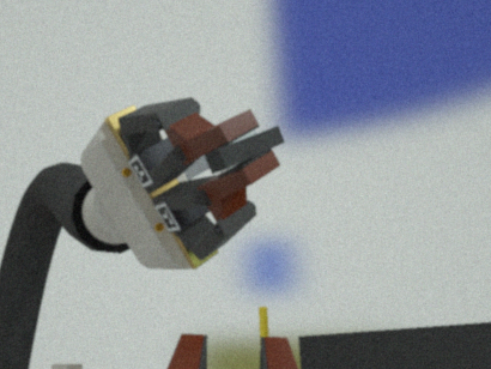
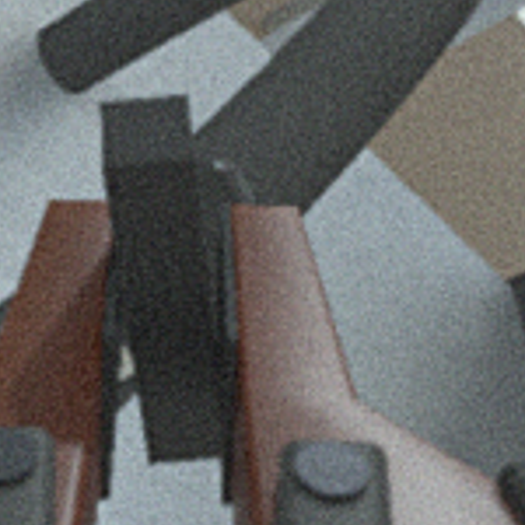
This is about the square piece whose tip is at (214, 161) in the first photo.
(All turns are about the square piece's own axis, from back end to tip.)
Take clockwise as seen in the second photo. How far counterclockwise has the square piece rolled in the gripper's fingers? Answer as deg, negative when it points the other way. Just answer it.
4
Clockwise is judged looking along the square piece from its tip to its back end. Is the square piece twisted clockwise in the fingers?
Yes
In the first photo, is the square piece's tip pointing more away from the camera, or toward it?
Toward
